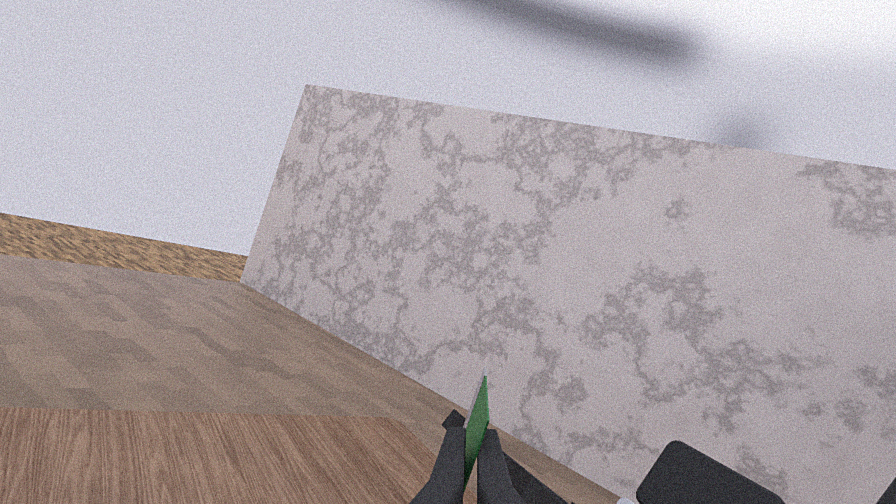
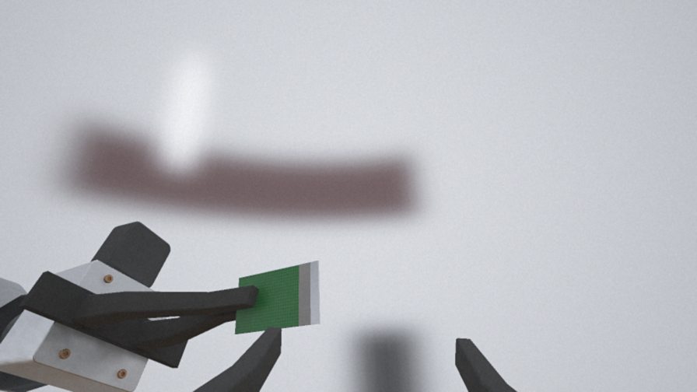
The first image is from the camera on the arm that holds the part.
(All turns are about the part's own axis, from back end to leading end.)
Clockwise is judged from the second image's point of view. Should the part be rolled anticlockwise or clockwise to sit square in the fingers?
Clockwise
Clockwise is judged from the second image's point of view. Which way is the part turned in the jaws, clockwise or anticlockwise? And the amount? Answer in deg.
Anticlockwise, 17.3°
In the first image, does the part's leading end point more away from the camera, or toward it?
Away
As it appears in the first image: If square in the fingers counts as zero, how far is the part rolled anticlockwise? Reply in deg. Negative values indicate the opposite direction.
-17.3
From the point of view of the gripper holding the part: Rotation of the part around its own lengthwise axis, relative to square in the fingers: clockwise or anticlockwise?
Clockwise
